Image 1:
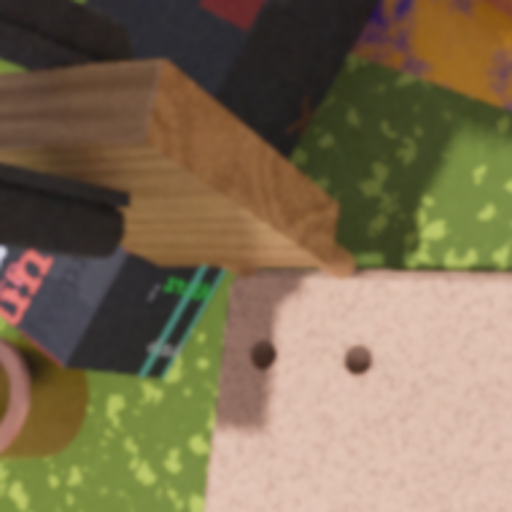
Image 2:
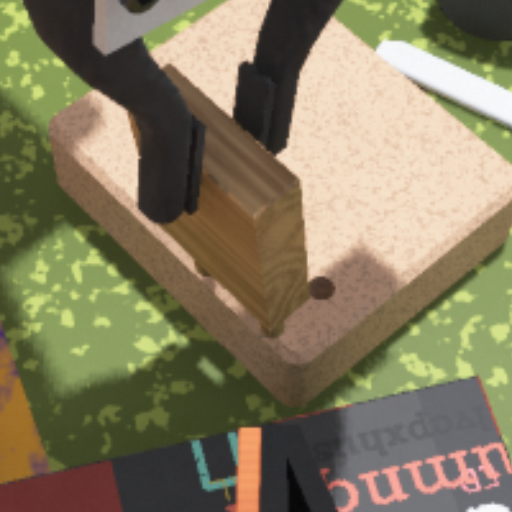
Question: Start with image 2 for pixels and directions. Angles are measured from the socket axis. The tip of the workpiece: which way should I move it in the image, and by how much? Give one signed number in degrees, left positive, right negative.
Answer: 4.9°

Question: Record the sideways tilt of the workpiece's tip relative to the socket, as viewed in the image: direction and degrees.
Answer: Right, 4.9°

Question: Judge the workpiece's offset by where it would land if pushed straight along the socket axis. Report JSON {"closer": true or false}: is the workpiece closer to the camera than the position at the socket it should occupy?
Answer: {"closer": true}

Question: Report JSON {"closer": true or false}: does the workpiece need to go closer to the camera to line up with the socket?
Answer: {"closer": false}

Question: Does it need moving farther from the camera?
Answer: Yes.

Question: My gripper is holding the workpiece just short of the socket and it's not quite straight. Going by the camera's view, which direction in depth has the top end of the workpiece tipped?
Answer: Toward the camera

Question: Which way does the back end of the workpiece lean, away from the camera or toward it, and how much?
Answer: Toward the camera, 5.1 degrees.

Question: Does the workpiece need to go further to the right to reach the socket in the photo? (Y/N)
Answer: Y
